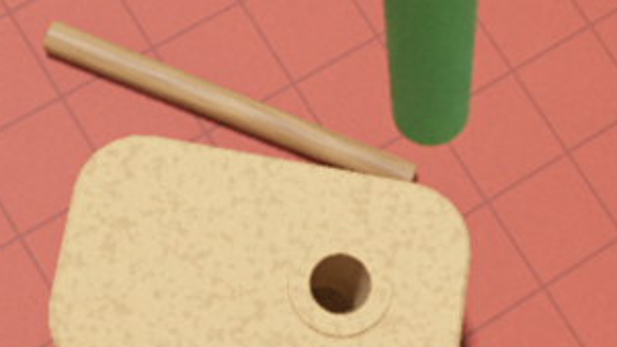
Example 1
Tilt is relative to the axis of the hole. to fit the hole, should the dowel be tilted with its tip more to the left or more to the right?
left
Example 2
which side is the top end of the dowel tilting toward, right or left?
left
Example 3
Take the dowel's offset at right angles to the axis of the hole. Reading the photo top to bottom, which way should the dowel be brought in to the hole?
Toward the bottom
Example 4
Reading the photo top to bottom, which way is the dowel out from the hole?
Toward the top
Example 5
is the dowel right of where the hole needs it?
no
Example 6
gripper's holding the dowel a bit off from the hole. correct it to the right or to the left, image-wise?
to the right
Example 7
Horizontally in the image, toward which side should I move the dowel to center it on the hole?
The right.
